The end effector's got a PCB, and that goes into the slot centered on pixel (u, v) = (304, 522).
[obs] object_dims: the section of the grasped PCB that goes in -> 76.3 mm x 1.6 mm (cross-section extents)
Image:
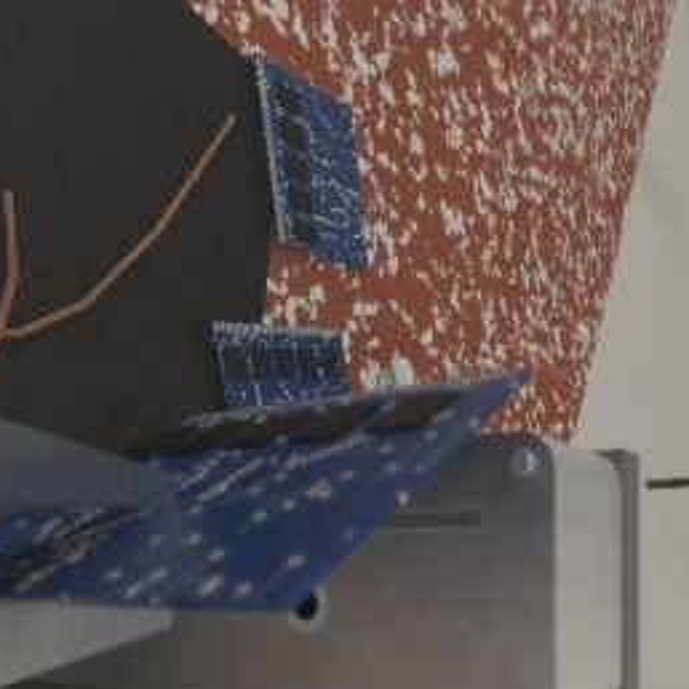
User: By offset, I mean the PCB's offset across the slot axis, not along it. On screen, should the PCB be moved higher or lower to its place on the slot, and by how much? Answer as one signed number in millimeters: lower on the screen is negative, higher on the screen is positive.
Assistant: -23.6 mm
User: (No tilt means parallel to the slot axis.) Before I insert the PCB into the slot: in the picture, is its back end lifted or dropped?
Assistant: Dropped
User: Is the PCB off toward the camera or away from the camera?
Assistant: toward the camera
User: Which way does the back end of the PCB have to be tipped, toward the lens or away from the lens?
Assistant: Away from the lens
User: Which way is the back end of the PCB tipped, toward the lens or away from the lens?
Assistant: Toward the lens
